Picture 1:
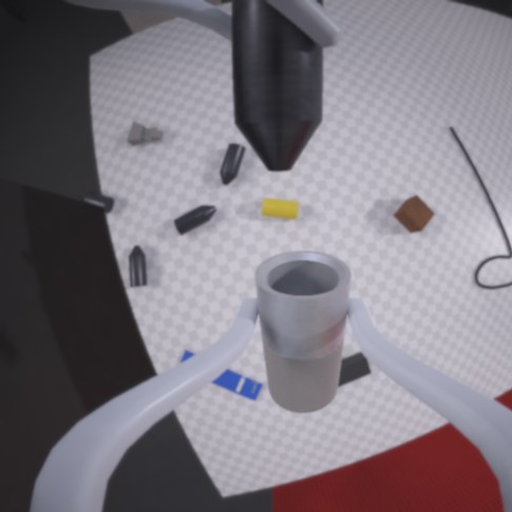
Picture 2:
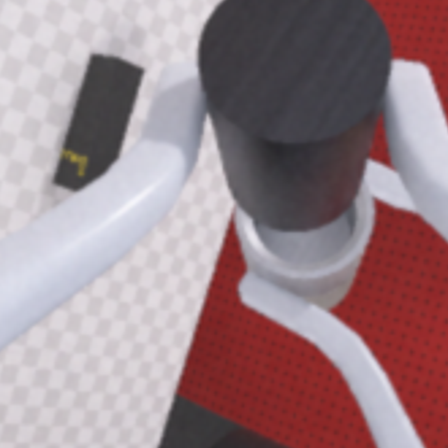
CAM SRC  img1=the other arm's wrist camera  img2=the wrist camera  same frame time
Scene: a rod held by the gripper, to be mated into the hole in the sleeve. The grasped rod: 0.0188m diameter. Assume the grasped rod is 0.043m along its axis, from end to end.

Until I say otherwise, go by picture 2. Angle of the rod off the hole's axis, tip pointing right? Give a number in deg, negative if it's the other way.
0
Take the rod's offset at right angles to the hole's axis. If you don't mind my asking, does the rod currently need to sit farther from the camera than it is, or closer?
farther
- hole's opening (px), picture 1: (303, 271)
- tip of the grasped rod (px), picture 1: (279, 169)
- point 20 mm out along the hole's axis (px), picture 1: (303, 198)
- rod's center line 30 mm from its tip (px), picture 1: (277, 40)
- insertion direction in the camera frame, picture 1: [0.00, 0.79, 0.61]
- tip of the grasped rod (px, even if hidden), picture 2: (294, 190)
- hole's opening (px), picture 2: (304, 210)
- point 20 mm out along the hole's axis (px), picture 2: (305, 175)
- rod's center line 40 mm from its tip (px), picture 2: (294, 66)
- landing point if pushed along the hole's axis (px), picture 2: (294, 236)
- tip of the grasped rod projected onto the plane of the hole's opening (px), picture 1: (283, 273)
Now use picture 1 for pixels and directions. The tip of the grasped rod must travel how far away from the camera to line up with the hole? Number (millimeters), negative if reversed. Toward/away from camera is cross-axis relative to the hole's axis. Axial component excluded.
+0.8
